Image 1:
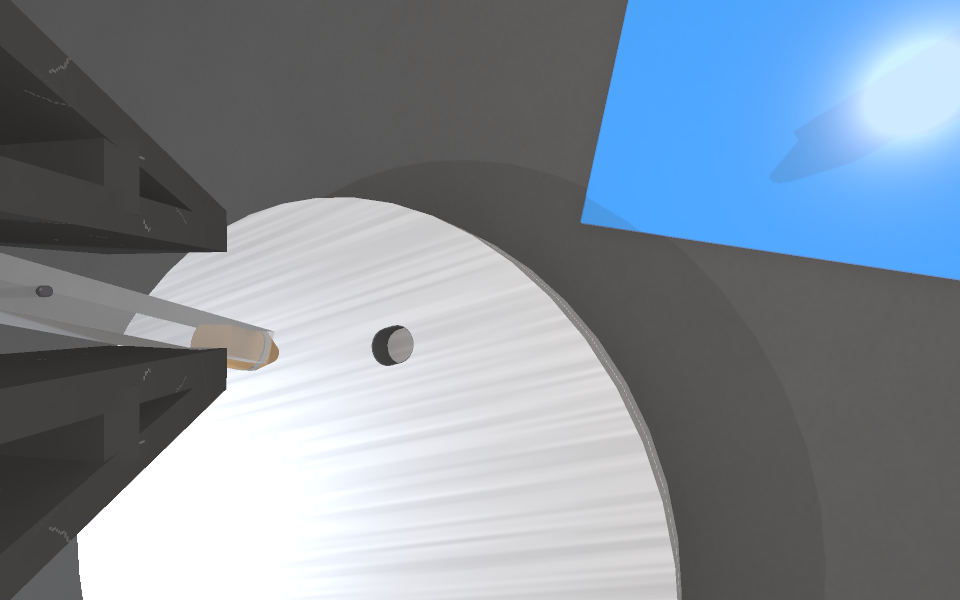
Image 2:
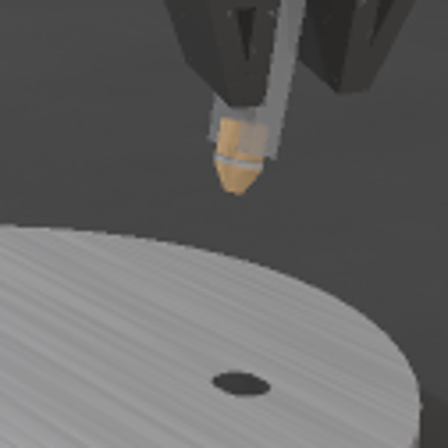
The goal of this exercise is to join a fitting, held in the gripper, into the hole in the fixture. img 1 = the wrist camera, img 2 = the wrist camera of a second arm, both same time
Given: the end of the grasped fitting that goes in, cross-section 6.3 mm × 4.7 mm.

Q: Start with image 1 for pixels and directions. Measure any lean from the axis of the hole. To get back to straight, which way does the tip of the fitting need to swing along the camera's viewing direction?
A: Away from the camera
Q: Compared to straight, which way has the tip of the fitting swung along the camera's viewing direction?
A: Toward the camera
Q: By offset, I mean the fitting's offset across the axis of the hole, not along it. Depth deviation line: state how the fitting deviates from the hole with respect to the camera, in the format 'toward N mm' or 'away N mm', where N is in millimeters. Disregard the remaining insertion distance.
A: away 2.2 mm
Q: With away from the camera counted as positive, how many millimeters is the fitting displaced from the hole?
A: 2.2 mm
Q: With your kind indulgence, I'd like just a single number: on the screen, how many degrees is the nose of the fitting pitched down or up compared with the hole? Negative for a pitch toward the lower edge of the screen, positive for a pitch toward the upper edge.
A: -12°
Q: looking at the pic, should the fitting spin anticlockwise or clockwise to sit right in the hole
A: anticlockwise
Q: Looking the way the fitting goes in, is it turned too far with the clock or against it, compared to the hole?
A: With it
